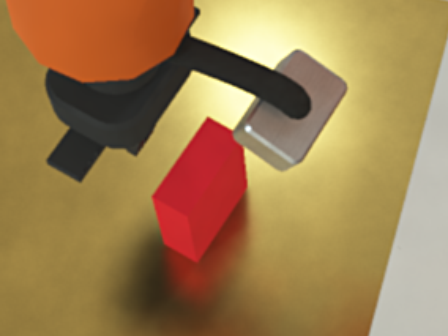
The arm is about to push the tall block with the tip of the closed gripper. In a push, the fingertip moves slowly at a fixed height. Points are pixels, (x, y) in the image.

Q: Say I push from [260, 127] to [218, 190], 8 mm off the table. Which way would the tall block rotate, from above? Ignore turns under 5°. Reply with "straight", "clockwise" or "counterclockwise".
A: straight
